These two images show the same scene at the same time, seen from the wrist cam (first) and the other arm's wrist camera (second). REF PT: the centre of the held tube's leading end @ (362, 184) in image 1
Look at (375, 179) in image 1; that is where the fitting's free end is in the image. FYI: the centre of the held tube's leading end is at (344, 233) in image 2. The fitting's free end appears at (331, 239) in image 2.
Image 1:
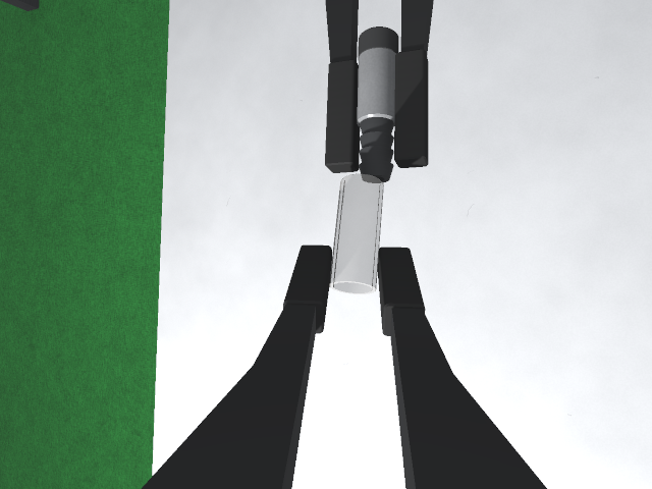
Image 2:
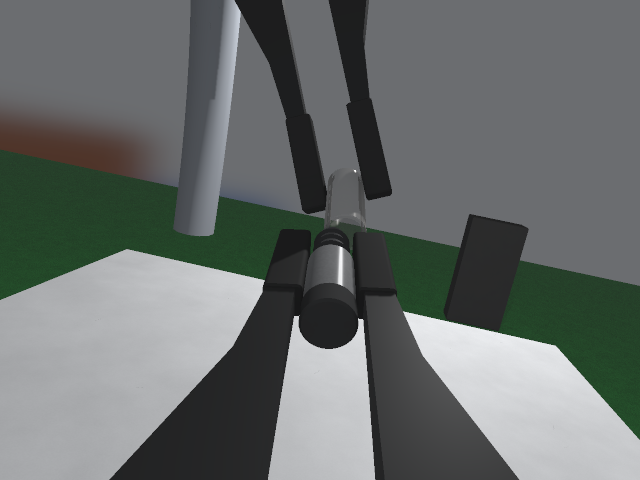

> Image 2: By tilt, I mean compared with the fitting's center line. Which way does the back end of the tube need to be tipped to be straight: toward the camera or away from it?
The back end needs to be tipped away from the camera.
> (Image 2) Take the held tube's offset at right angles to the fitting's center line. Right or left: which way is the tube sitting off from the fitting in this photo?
right
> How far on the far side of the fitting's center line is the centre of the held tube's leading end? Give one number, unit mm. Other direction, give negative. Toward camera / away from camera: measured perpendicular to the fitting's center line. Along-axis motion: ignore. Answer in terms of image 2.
-1.4
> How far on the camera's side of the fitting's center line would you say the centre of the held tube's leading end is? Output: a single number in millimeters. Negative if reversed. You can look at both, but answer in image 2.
1.4
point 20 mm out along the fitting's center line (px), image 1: (374, 240)
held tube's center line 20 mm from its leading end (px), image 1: (356, 242)
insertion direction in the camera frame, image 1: [0.03, -0.98, 0.17]
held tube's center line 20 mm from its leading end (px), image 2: (345, 202)
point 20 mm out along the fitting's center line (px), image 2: (332, 217)
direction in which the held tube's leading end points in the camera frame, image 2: [-0.05, 0.56, -0.83]
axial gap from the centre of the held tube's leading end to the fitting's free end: 1.8 mm
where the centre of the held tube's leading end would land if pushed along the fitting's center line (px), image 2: (344, 235)
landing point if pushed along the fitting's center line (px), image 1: (362, 178)
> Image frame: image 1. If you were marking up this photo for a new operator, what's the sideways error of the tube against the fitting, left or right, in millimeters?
Left, 4.4 mm
